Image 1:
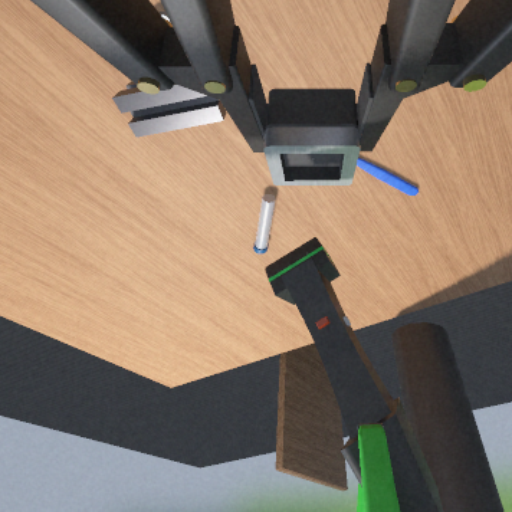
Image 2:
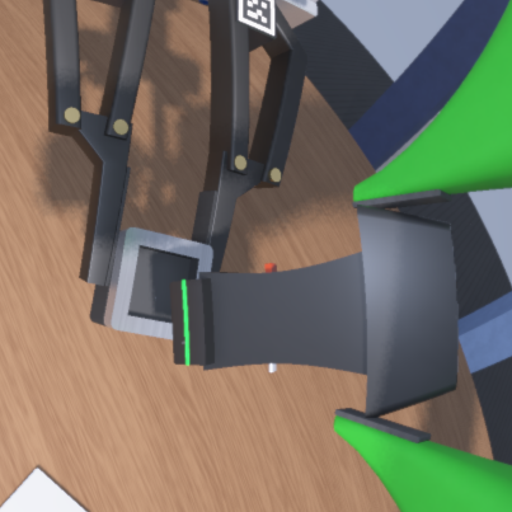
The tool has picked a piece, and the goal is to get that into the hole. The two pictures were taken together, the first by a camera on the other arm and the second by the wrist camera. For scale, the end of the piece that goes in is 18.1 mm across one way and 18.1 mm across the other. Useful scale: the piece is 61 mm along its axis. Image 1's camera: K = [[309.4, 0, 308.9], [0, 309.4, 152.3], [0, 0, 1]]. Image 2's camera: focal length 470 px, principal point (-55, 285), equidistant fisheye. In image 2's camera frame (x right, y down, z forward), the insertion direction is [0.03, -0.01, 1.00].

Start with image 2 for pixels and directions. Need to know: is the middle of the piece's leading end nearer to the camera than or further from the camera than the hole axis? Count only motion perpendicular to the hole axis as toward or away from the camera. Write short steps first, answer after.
Image 2: leading end at (192, 320), hole at (164, 286)
Image 1: leading end at (298, 259), hole at (312, 168)
Let g be the gap along the axis, d the offset away from image 2's camera, and s the offset downward in image 2
s ≈ 8.0 mm
In image 2 it looks 7.0 mm out along the axis: 0.42 g + 0.9 d - 0.06 s = 7.0
In image 1 it looks 29.5 mm out along the axis: 0.89 g - 0.04 d + 0.45 s = 29.5
Solving: g = 28.9 mm, d = -5.2 mm
=> nearer
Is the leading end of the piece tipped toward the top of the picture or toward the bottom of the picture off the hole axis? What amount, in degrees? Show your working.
Leading end at (192, 320)
50 mm back along its center line: (403, 309)
If it were straight, that would be at (344, 348)
The difference has a component of 43.5 px toward the top of the picture
At about 6.36 px/mm, that's 43.5 / 6.36 = 6.8 mm
Its back end leans asin(6.8 / 50) = 8° that way, so its leading end points toward the bottom of the picture
=> 8 deg down
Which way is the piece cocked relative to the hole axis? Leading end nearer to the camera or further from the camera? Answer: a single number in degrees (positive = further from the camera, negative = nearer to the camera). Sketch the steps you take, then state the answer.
If it were straight, the piece would be seen about 29° from end-on
It's seen about 57° from end-on
Its back end leans 57 - 29 = 28° further from the camera, so its leading end points nearer to the camera
=> -28
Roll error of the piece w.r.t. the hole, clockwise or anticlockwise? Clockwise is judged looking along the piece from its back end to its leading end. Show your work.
Across its leading end, its midline runs from (190, 283) to (193, 357)
Matched to the hole, that would run from (194, 284) to (189, 357)
So it's rolled about 12° anticlockwise
=> anticlockwise
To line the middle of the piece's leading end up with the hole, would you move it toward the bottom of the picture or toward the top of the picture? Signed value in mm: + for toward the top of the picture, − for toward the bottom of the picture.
8.0
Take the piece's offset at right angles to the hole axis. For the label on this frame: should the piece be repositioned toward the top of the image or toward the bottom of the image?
Top
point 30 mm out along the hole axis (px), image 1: (311, 258)
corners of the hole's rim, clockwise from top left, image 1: (279, 153), (344, 153), (340, 180), (285, 180)
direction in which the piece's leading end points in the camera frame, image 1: [-0.44, -0.67, 0.59]
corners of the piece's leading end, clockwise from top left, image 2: (169, 284), (208, 283), (211, 352), (173, 362)
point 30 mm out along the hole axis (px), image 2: (216, 288)
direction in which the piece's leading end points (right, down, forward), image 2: [-0.45, 0.08, 0.89]
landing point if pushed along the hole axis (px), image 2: (146, 312)
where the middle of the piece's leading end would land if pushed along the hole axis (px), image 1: (300, 178)
